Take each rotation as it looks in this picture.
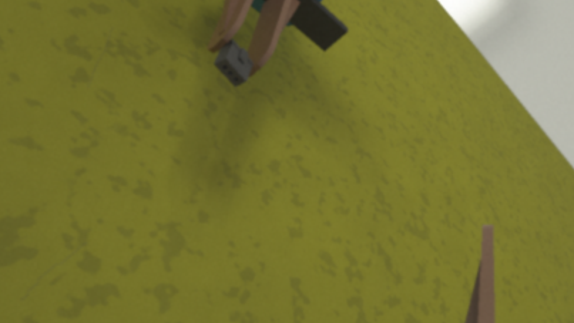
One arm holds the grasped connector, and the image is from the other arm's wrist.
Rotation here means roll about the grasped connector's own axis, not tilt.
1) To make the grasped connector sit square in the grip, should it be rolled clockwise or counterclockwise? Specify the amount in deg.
14° counterclockwise

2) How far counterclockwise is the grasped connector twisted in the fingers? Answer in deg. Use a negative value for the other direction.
-14
